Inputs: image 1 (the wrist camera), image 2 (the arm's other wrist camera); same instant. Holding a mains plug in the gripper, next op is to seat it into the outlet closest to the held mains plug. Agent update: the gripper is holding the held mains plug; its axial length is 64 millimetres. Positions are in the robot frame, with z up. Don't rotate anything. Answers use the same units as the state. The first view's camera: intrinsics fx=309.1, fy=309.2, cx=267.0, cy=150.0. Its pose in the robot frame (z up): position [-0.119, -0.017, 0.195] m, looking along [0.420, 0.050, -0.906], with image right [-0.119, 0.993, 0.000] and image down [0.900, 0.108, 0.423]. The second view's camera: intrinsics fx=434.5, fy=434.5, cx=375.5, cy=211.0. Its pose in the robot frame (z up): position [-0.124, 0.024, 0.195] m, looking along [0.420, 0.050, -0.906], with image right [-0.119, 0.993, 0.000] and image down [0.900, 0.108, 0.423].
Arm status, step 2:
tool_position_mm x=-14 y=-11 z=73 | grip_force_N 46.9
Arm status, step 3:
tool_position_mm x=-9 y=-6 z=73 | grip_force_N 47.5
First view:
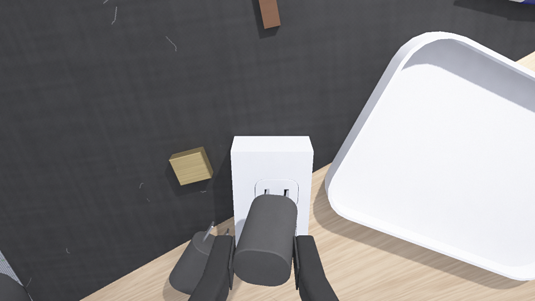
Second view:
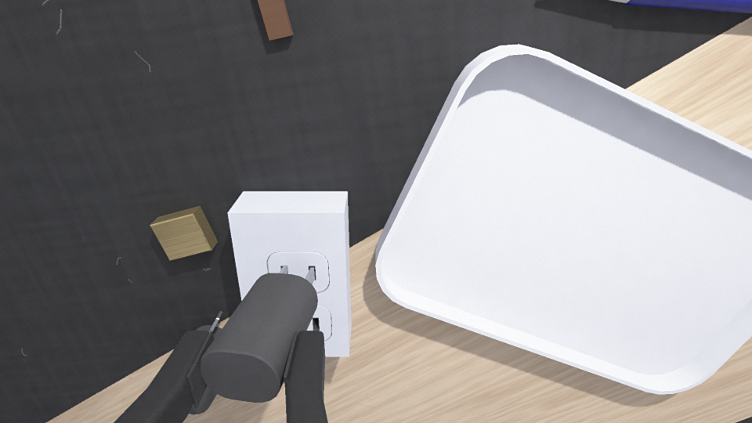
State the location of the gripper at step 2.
x=-14 y=-11 z=73

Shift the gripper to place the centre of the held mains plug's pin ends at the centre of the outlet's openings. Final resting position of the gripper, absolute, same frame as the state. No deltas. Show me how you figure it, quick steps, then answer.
Now at x=-9 y=-6 z=73
Move by x=2 y=-1 z=-1
x: -9 + 2 = -7
y: -6 - 1 = -7
z: 73 - 1 = 72
Final answer: x=-7 y=-7 z=72
